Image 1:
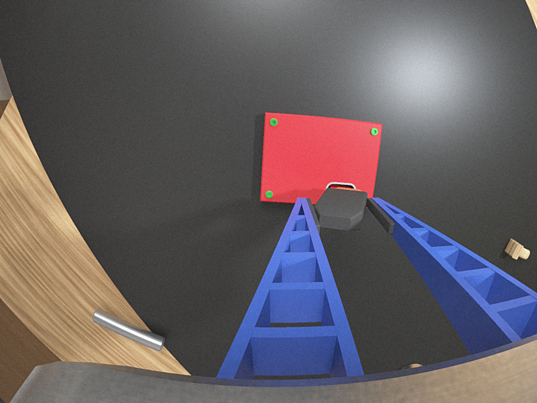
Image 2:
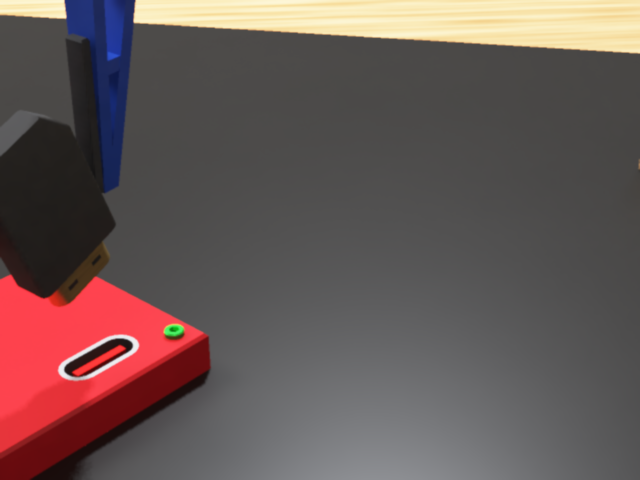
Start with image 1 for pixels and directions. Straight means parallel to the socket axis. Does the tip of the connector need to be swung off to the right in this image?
No.

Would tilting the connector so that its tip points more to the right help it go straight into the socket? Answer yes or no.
no

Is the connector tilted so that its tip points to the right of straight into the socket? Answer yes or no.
yes

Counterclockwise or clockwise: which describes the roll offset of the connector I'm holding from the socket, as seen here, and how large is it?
Counterclockwise, 4.2°.

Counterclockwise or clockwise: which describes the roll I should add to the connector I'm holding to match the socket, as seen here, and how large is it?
Clockwise, 4.2°.

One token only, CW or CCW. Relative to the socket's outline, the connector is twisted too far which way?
CCW

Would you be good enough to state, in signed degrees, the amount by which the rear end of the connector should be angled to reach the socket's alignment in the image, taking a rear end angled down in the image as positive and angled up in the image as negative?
-2.8°

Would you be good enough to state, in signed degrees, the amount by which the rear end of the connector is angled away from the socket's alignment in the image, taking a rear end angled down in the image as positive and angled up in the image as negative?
+2.8°

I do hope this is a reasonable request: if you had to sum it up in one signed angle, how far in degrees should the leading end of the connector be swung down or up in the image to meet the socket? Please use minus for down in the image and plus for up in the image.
-2.8°

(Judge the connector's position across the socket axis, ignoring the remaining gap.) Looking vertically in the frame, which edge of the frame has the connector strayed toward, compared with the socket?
The top edge
